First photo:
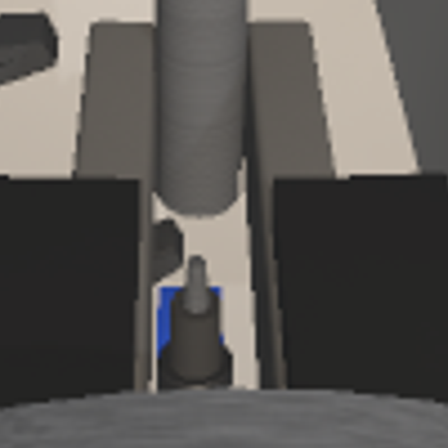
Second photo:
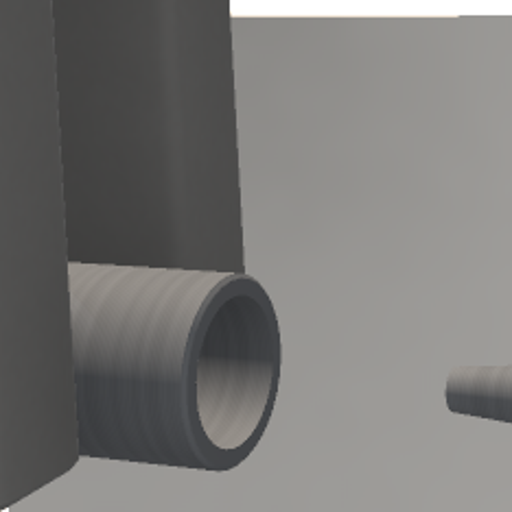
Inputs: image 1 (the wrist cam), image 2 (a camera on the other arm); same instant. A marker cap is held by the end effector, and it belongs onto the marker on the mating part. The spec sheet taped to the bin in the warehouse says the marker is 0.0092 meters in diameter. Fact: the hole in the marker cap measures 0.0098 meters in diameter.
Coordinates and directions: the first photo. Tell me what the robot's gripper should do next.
It's lined up and straight, so guide it straight on.

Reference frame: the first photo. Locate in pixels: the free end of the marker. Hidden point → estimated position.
(196, 260)

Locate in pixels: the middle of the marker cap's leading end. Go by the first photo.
(197, 191)

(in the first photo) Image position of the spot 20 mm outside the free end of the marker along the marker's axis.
(198, 169)

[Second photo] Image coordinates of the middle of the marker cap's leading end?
(236, 371)

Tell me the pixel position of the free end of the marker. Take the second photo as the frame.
(454, 389)

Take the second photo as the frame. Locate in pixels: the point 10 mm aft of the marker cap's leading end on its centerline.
(106, 360)

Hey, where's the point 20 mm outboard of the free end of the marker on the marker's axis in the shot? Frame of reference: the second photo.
(177, 366)

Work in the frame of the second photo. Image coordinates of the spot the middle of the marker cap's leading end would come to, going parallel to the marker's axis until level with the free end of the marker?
(454, 389)

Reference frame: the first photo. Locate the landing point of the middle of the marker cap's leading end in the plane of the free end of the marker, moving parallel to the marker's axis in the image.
(196, 260)
